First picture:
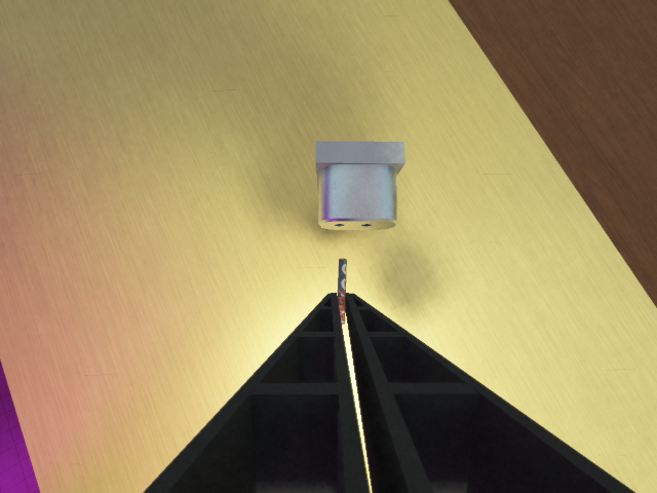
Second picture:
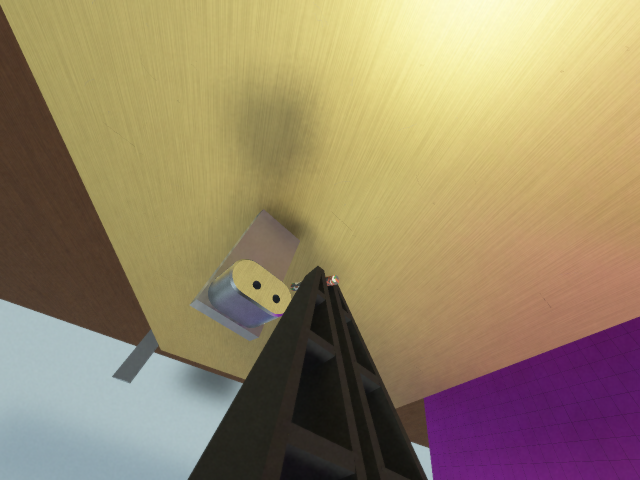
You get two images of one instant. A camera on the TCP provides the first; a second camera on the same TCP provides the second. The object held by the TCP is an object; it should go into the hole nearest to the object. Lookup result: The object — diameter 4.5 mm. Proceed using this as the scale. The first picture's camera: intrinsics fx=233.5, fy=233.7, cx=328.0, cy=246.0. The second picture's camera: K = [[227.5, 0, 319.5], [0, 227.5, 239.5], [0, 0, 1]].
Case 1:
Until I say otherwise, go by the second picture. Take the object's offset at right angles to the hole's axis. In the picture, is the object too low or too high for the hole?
It's too high in the picture.
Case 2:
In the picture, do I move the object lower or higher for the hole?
Move it lower in the picture.
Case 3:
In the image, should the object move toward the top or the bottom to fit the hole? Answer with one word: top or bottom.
bottom
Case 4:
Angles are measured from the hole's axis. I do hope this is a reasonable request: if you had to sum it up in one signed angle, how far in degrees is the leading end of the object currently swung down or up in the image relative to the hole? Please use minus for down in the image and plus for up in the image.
+11°
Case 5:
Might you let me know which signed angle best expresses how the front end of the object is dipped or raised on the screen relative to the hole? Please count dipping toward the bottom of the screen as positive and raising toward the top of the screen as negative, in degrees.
-11°
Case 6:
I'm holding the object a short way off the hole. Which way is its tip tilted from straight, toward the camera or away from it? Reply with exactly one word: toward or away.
away
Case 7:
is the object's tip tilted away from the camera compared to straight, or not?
yes
